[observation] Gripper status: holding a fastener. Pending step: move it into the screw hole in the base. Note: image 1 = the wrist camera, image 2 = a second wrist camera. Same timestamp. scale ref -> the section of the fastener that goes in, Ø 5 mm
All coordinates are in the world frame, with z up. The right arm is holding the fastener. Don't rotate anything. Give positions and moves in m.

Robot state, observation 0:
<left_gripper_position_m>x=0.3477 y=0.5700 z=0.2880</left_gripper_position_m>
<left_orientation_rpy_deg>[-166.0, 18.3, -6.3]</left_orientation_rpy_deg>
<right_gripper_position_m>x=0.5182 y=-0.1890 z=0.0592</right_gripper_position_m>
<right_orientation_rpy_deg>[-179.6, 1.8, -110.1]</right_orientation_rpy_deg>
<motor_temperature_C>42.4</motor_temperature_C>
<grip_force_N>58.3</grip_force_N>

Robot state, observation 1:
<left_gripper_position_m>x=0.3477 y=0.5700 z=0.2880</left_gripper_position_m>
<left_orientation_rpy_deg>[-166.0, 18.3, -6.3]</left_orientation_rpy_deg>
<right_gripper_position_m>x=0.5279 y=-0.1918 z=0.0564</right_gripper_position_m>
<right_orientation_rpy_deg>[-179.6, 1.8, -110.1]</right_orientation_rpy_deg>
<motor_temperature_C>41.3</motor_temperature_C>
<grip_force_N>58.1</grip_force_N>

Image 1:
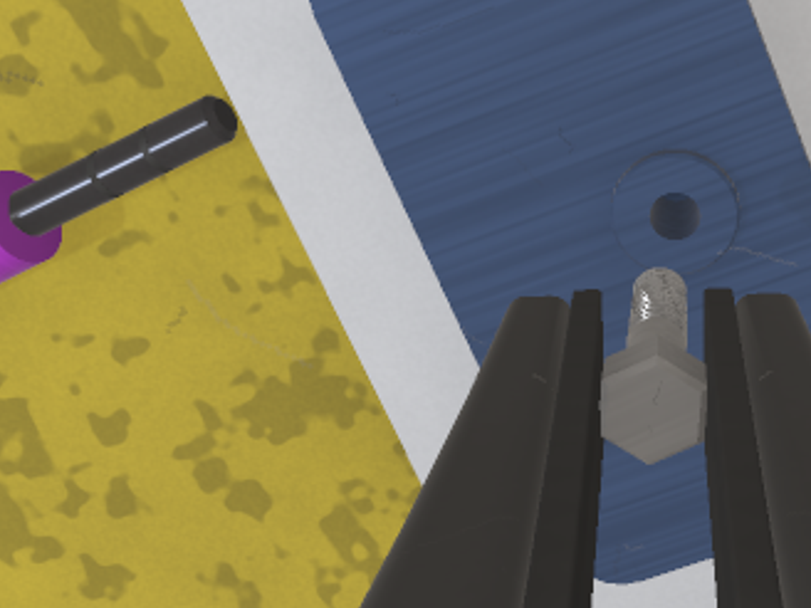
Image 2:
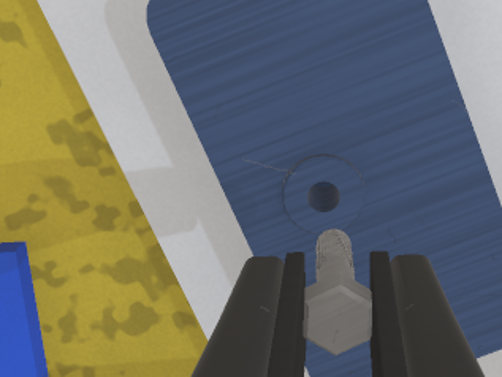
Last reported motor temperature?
41.3 C
